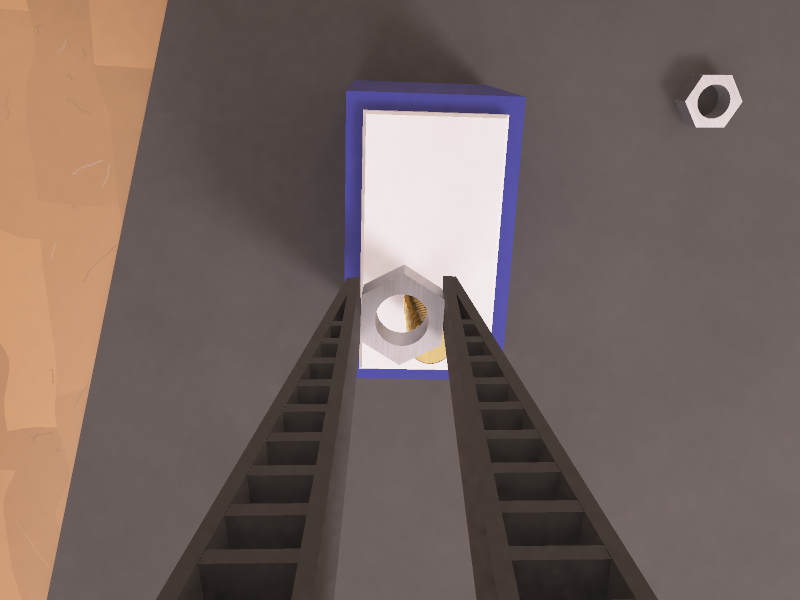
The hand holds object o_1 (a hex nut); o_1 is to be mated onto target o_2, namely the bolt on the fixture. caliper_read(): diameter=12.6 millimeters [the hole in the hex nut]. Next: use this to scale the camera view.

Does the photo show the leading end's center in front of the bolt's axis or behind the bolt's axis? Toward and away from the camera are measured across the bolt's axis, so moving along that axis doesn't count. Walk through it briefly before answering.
Leading end at x=401, y=308, bolt at x=430, y=344
Gap along the axis ≈ 5.0 mm
Pushed straight on, it lands at x=401, y=301
Its miss has a component of 46.4 px toward the viewer
Scale that way ≈ 3.65 px/mm
Offset = 46.4 / 3.65 = 12.7 mm
=> in front
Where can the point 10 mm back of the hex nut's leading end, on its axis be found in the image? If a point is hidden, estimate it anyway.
x=401, y=320
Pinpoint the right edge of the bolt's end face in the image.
x=452, y=340
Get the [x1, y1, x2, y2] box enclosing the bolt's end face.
[408, 323, 452, 364]
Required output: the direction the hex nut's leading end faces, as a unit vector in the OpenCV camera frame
[0.00, -0.27, 0.96]
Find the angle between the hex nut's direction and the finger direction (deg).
8
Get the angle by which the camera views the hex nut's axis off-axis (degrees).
16
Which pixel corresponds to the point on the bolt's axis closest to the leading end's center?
x=432, y=351
